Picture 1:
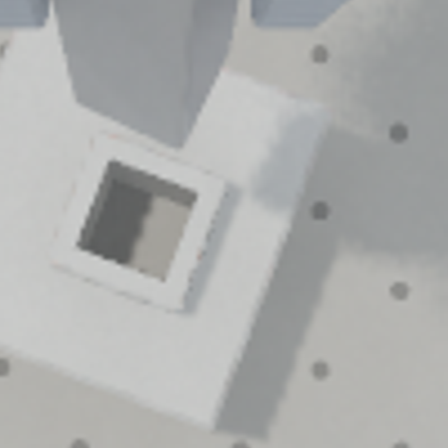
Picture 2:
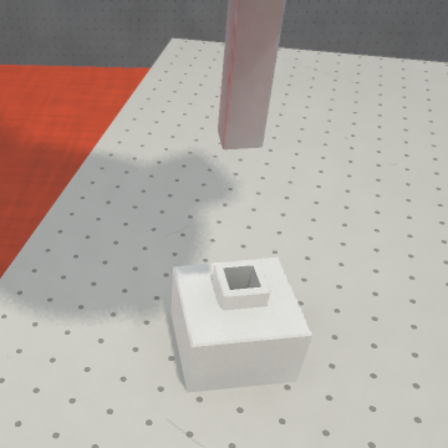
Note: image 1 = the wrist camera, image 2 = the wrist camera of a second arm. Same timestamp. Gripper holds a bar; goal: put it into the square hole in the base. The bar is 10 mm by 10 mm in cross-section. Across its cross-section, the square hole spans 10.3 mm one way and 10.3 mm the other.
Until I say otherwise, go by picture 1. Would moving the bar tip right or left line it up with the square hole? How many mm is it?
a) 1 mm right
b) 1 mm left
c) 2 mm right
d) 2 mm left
d
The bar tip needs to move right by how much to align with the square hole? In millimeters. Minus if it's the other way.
-2
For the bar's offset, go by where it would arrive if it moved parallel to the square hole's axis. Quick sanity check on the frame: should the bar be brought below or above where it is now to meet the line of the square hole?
Below
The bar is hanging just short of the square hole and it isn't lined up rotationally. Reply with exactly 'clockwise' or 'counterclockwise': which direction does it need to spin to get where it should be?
counterclockwise
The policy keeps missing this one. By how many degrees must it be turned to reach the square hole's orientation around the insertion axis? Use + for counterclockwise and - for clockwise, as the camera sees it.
4°
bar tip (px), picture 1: (152, 72)
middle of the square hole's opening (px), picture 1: (137, 219)
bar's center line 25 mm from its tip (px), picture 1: (151, 6)
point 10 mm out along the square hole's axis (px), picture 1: (136, 210)
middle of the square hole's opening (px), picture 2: (241, 277)
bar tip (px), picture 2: (239, 138)
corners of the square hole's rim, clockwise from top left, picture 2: (222, 268), (253, 265), (261, 287), (229, 289)
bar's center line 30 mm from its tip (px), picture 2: (254, 10)
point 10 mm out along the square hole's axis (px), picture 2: (245, 254)
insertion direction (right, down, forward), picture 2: [0.04, 0.69, 0.73]
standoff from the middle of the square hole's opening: 52 mm
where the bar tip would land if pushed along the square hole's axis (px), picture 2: (220, 281)
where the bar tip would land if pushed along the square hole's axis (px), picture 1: (152, 151)
